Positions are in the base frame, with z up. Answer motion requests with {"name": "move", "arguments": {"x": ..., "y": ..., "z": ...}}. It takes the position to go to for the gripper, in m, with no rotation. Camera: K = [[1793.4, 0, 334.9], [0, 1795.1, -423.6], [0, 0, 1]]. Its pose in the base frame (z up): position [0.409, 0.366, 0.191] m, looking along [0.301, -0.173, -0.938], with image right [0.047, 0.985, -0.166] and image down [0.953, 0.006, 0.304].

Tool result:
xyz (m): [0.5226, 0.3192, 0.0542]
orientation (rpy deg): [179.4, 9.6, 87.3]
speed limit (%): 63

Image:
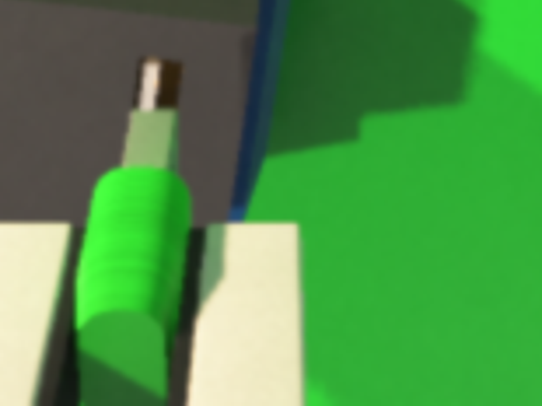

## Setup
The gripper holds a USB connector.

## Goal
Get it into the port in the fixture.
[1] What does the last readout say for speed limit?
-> 63%

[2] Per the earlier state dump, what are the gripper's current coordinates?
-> [0.5226, 0.3192, 0.0542]

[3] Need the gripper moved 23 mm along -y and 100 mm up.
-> {"name": "move", "arguments": {"x": 0.5226, "y": 0.2962, "z": 0.1542}}
